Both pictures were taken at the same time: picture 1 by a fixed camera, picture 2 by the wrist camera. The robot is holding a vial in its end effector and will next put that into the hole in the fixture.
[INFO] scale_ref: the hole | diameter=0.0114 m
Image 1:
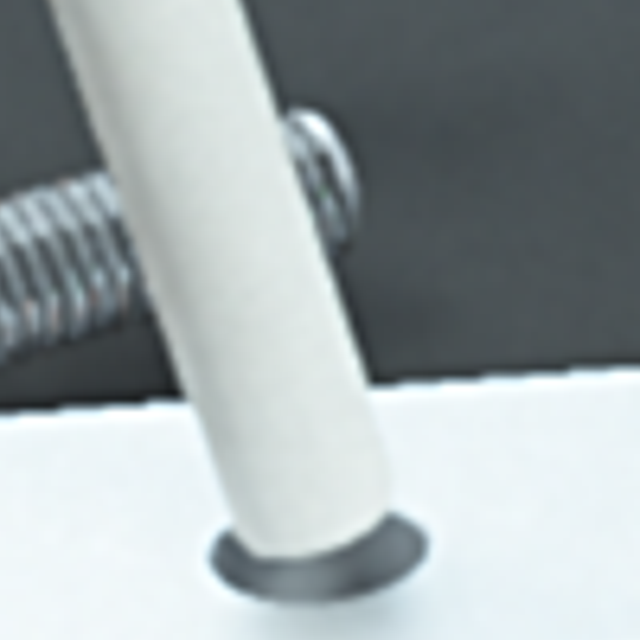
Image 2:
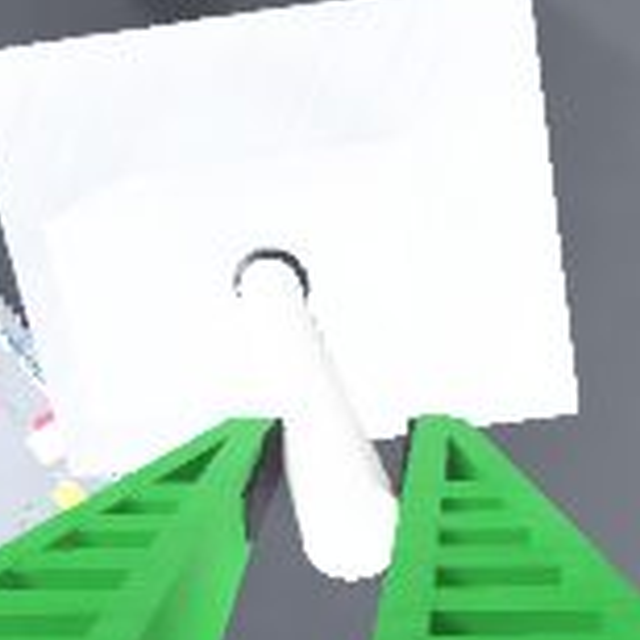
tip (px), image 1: (319, 517)
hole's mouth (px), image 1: (320, 548)
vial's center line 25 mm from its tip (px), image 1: (176, 96)
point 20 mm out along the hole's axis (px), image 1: (297, 204)
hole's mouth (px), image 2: (272, 285)
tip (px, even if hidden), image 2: (269, 287)
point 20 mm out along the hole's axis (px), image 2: (249, 318)
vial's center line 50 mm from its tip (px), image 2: (303, 385)
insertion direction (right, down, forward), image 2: [0.00, -0.35, 0.94]
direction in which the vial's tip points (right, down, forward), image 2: [-0.24, -0.34, 0.91]
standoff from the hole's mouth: 1.9 mm
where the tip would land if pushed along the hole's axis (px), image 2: (271, 284)
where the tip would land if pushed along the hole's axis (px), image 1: (322, 550)
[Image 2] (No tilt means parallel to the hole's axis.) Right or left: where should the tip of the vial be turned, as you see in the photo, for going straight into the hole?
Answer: right
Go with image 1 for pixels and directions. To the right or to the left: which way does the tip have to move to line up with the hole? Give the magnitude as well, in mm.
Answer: left, 0.1 mm
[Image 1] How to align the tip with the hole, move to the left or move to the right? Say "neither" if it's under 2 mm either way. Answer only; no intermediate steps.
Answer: neither
